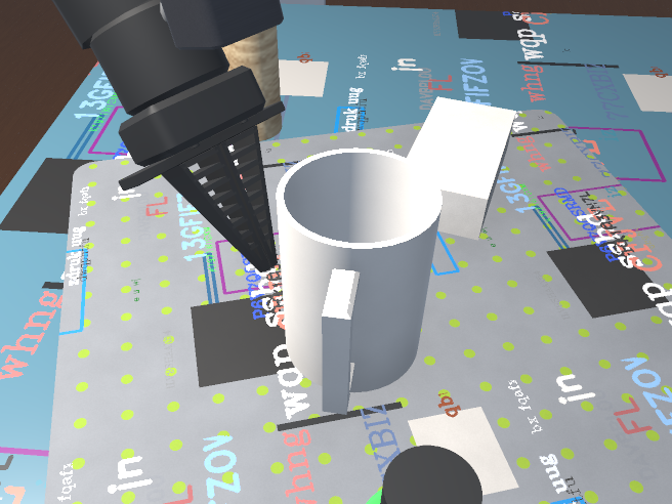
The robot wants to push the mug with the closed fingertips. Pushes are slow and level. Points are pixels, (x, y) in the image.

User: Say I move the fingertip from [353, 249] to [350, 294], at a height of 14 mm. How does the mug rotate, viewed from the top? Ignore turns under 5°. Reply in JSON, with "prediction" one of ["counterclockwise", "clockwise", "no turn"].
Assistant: {"prediction": "no turn"}
